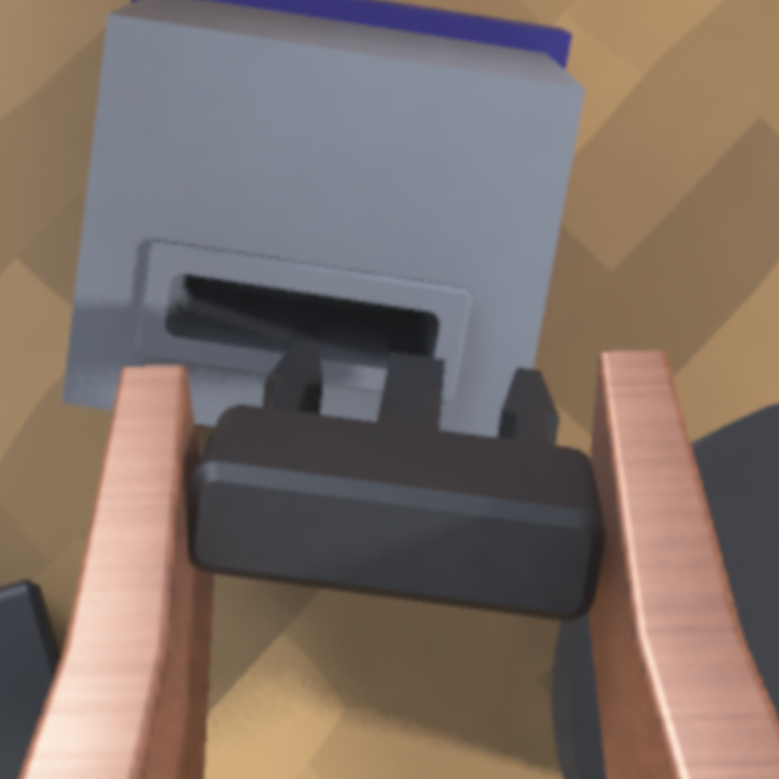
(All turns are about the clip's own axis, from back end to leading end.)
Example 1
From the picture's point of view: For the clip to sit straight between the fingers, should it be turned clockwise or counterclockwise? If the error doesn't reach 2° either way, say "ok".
Counterclockwise
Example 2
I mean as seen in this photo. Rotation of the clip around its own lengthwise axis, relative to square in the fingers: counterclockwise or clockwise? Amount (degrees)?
8.6° clockwise
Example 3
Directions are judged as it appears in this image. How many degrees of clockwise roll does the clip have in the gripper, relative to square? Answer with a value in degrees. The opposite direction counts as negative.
8.6
